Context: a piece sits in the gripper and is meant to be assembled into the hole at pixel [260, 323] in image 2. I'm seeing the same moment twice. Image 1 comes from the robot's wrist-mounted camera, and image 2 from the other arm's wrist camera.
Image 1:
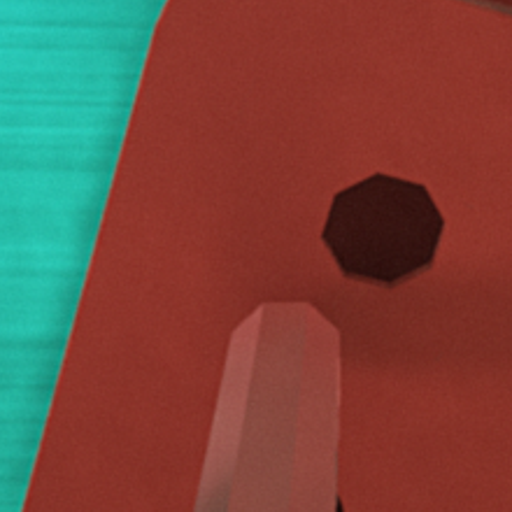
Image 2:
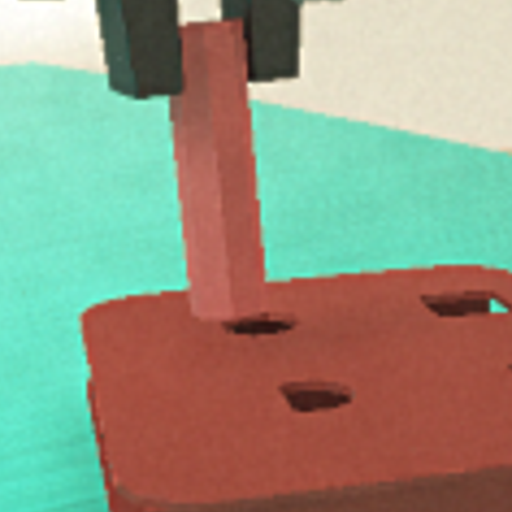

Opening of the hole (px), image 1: x=383, y=231
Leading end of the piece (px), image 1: x=286, y=352
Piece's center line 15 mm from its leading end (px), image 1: x=277, y=427
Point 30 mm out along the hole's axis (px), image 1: x=396, y=371
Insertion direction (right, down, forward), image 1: [-0.02, -0.22, 0.98]
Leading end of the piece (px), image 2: x=230, y=309
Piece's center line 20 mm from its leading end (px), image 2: x=218, y=194
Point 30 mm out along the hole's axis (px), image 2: x=251, y=161
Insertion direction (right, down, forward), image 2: [0.07, 0.92, 0.38]
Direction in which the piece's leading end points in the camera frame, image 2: [0.10, 0.93, 0.36]
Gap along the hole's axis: 7.4 mm
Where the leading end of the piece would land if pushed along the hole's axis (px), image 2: x=232, y=350
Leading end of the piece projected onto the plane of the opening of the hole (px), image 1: x=288, y=319

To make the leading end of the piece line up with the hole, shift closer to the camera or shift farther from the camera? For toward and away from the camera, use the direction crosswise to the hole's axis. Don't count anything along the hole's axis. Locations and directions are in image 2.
Farther

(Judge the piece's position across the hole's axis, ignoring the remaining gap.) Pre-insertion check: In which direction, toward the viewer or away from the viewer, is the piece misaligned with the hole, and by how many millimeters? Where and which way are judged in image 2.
Toward the viewer, 15.2 mm

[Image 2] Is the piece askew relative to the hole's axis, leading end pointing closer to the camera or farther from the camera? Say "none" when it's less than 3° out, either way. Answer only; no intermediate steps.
none

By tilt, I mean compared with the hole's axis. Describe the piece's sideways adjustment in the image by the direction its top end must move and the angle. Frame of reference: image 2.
Right, 2°
